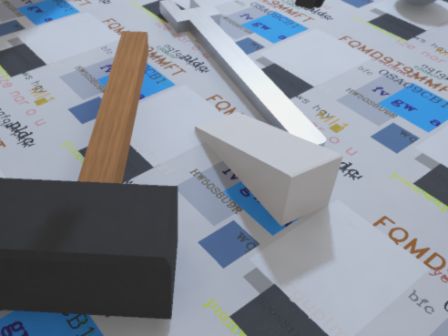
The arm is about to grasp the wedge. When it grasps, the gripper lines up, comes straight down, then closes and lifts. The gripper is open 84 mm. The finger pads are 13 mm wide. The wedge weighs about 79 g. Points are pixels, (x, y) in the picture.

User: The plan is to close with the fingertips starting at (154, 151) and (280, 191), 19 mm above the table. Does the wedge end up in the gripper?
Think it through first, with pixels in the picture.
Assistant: Way in: a finger hits the wedge at (296, 175).
Answer: No
